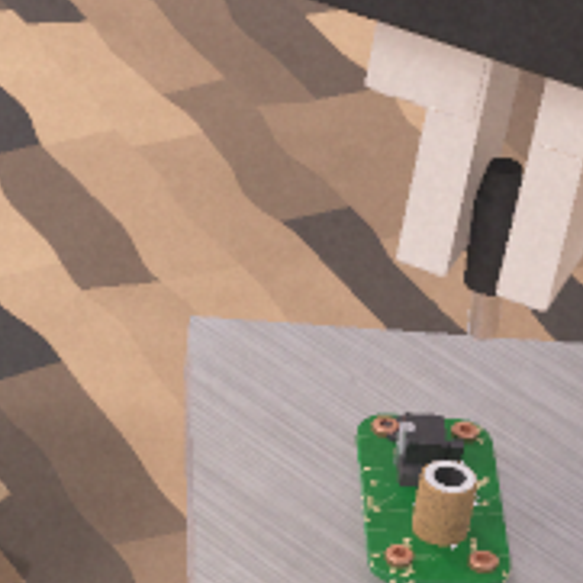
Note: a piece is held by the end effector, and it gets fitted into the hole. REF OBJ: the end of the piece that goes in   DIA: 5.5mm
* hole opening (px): (449, 476)
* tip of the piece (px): (481, 335)
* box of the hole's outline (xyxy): [432, 466, 466, 487]
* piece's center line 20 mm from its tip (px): (495, 237)
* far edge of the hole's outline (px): (451, 466)
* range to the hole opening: 52.5 cm
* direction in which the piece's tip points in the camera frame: [-0.04, 0.76, 0.65]
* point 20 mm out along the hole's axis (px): (466, 388)
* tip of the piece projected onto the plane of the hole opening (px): (453, 479)
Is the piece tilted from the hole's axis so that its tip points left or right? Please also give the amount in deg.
right, 3°
